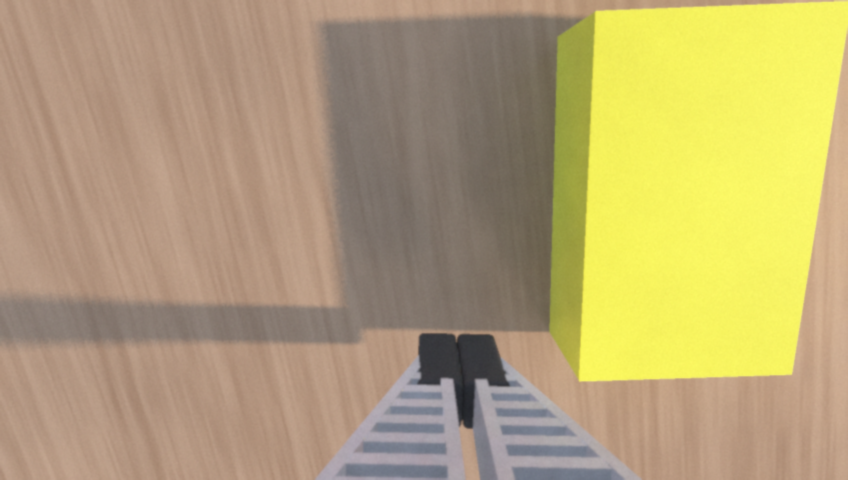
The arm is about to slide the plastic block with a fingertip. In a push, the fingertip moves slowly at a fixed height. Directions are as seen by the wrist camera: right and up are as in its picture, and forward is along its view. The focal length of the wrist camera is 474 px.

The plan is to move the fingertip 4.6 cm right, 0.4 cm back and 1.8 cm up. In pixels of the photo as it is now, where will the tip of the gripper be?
[630, 288]

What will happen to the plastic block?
It slides, and turns counterclockwise by about 25° (seen from above).

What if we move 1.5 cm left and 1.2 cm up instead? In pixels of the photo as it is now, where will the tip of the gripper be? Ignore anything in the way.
[402, 311]

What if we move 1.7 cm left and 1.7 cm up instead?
[394, 292]
